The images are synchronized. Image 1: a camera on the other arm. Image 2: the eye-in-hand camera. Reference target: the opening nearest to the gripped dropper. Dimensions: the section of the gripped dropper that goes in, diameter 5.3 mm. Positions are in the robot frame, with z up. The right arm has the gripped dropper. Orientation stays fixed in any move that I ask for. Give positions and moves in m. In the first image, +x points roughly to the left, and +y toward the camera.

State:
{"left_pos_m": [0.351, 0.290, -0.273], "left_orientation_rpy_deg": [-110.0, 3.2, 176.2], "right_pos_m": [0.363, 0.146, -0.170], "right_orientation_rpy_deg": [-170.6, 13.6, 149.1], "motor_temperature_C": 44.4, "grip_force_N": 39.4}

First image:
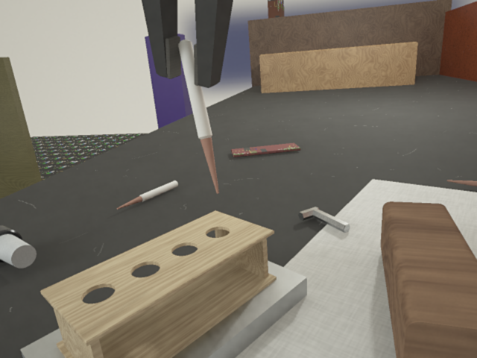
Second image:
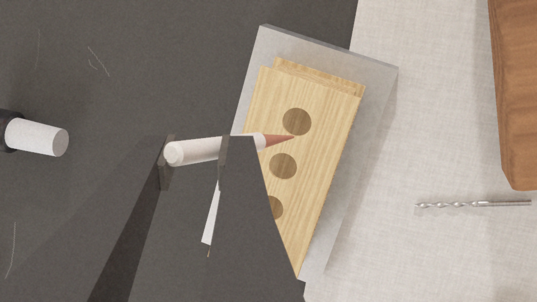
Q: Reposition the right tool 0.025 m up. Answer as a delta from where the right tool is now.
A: [0.000, 0.000, 0.025]
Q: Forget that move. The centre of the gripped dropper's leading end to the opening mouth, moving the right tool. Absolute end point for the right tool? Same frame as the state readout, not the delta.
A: [0.365, 0.144, -0.191]
